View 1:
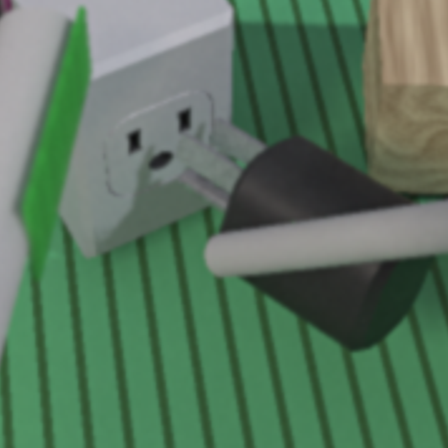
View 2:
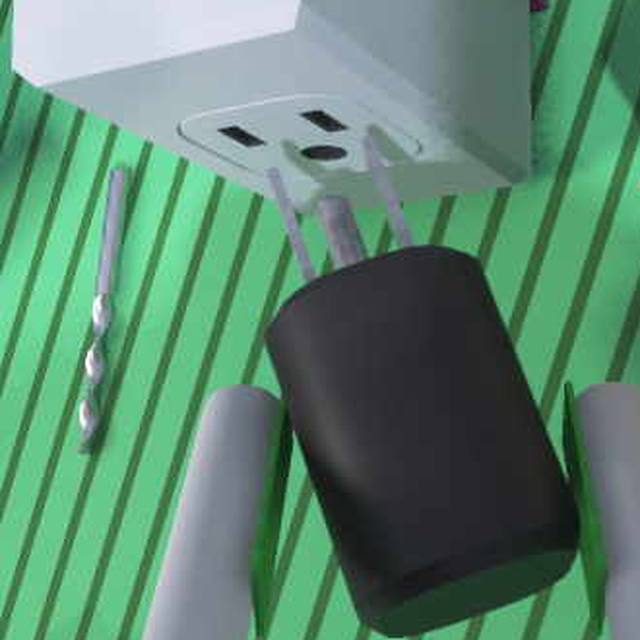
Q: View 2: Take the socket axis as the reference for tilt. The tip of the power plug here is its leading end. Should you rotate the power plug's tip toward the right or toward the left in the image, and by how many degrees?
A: Toward the right, 18°
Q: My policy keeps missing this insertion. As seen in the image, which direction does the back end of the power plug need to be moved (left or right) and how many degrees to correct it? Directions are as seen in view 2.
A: Left, 18 degrees
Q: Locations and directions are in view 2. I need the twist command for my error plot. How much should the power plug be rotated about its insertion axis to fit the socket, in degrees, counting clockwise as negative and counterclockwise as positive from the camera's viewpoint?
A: 25°
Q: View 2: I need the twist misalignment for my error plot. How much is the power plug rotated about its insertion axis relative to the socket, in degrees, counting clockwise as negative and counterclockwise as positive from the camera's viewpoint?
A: -25°
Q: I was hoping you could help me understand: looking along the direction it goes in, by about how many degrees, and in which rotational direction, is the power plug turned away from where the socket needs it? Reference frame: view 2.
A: 25° clockwise
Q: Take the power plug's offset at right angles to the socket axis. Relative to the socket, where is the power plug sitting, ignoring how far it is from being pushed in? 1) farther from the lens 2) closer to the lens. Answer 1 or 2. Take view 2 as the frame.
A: 2
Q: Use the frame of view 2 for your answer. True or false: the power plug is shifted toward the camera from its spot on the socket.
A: True
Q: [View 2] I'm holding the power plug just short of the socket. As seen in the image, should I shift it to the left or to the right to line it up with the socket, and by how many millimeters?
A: To the left, 3.1 mm
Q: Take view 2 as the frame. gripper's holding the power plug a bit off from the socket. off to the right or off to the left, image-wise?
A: to the right
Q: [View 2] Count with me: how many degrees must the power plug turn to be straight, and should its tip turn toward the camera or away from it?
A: 13 degrees, toward the camera.
